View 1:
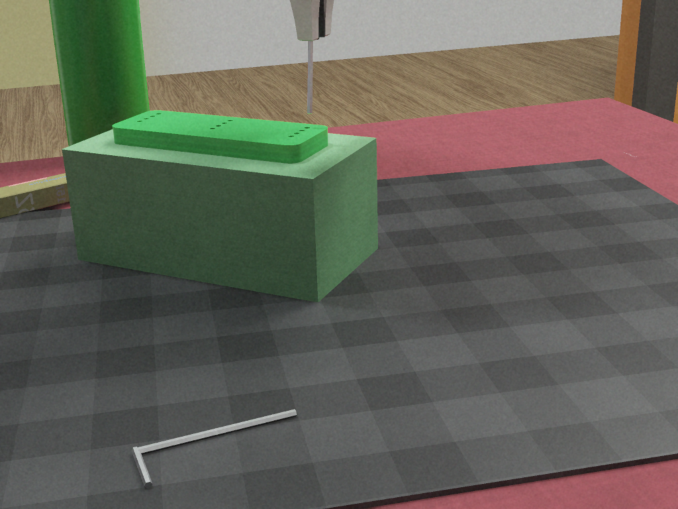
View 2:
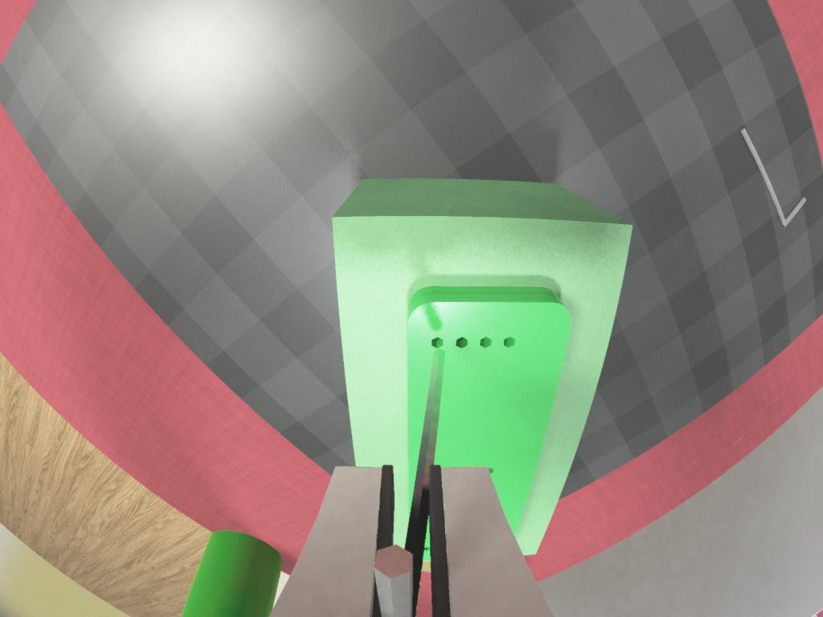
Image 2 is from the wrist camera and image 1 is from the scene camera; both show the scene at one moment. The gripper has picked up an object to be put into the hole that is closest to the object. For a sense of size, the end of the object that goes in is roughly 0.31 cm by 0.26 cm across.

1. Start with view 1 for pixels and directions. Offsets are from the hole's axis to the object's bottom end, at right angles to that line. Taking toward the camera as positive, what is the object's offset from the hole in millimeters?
0.8 mm

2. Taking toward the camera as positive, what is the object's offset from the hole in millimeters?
0.8 mm

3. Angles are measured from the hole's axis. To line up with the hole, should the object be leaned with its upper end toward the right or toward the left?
Its upper end should be leaned toward the left.

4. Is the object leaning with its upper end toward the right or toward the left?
Its upper end is leaning toward the right.

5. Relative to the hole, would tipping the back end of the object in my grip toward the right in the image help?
No

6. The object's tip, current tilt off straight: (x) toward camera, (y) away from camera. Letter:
x

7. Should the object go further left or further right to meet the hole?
left

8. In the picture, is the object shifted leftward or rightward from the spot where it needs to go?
It's shifted rightward.

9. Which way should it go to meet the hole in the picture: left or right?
Left
